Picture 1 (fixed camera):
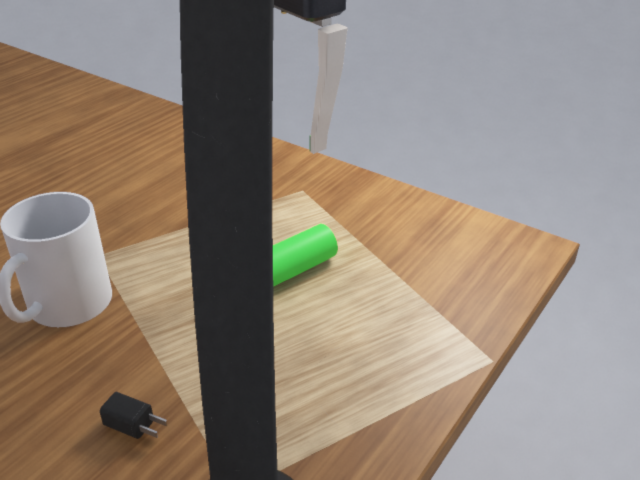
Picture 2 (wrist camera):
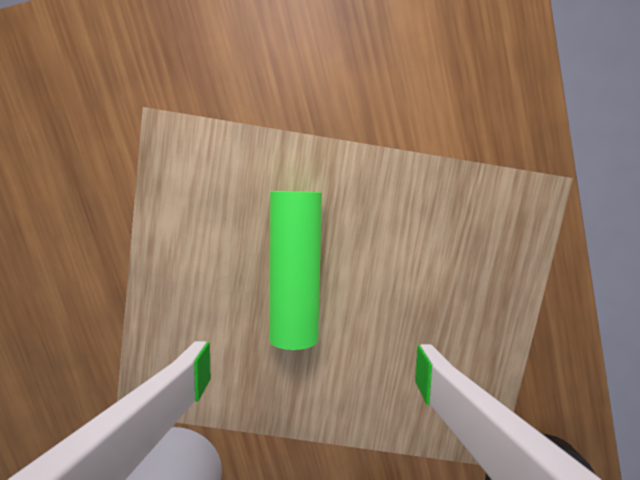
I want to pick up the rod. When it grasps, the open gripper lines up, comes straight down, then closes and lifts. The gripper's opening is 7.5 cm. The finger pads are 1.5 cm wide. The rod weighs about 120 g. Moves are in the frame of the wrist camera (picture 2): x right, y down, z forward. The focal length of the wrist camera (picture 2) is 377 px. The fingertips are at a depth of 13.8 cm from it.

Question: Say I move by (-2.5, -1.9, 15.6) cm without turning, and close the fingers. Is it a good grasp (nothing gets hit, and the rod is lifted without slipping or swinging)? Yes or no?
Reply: Yes

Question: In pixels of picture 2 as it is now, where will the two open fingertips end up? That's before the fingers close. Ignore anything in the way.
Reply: (236, 272) and (332, 273)

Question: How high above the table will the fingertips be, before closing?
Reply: 1.6 cm

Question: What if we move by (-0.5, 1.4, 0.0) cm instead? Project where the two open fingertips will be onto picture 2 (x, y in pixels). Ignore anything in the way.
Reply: (196, 399) and (401, 402)

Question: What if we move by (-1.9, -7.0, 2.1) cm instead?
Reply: (179, 177) and (357, 181)

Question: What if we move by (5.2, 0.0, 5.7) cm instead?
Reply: (342, 324) and (486, 327)

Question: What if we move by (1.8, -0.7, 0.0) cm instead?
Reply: (258, 340) and (463, 343)

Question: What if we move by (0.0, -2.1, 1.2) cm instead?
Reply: (219, 297) and (408, 300)

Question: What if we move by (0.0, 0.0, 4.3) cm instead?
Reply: (236, 331) and (393, 334)
